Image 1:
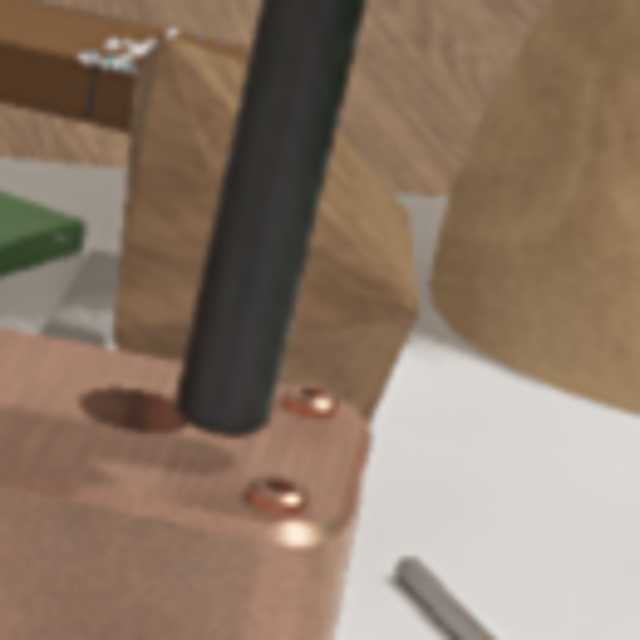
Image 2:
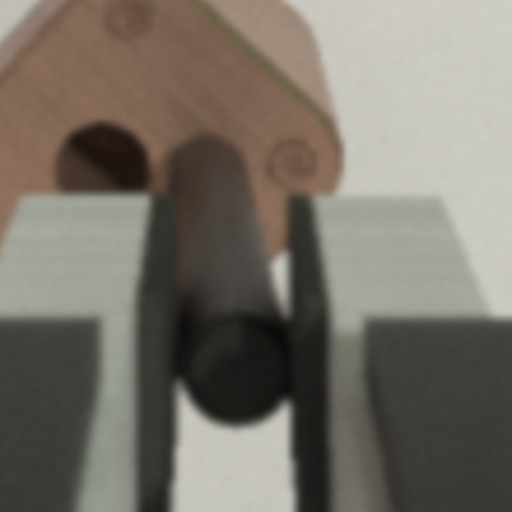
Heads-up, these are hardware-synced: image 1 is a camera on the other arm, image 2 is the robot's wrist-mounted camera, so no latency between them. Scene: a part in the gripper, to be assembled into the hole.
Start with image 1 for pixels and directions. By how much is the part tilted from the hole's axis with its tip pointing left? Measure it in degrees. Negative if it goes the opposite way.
3
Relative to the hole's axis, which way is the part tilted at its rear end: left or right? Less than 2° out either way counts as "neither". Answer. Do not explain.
right
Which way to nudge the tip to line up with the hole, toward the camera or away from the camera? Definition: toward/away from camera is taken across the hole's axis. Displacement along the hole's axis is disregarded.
away
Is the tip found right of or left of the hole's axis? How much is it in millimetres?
6.6 mm right
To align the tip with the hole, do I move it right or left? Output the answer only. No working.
left
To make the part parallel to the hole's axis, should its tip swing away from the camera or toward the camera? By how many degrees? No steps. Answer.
1° toward
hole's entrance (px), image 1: (135, 410)
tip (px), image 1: (219, 420)
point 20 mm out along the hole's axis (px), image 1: (172, 175)
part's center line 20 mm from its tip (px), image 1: (273, 181)
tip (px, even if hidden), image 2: (206, 172)
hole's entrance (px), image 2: (102, 170)
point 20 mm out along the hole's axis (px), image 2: (86, 232)
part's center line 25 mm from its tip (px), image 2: (218, 245)
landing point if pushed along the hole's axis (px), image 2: (206, 163)
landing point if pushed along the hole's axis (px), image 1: (212, 458)
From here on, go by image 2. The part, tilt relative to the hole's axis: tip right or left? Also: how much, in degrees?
3° left
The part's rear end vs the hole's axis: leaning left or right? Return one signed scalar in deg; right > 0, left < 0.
3
